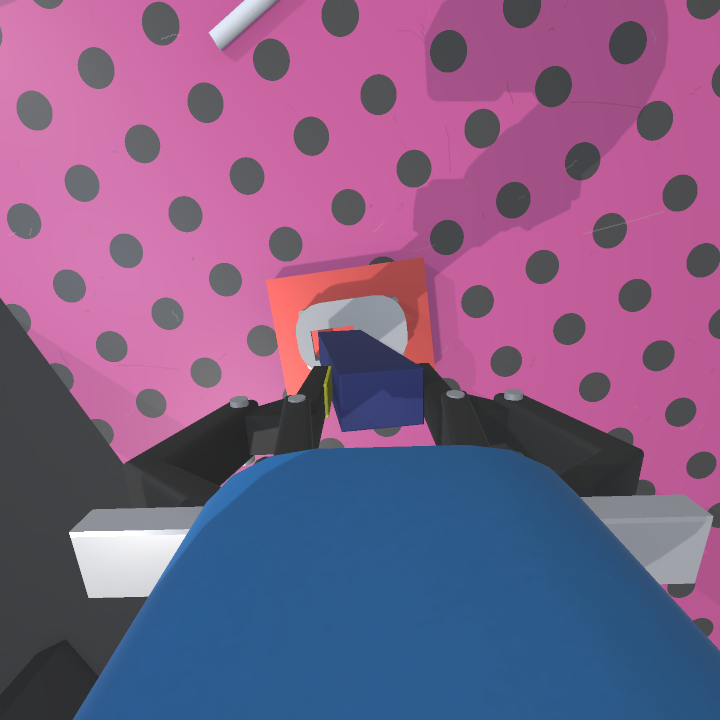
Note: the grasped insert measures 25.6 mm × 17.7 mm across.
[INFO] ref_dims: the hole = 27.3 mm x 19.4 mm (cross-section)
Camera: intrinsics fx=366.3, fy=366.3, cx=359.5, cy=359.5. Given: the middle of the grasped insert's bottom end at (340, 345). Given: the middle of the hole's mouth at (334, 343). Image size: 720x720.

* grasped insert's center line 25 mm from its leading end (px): (345, 351)
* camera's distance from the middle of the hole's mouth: 23.2 cm
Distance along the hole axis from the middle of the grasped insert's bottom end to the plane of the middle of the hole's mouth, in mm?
Unclear when looking along the axis: roughly 0 to 15 mm. A side view would settle it.
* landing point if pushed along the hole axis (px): (341, 342)
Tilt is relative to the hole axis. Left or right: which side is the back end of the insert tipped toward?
Right
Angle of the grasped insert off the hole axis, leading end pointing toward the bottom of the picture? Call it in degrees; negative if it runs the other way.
+1
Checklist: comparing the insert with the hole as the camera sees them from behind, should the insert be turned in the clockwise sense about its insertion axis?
No
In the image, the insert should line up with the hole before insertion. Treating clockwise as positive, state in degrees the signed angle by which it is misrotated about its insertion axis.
+6°
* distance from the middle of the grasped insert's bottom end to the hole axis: 4.3 mm
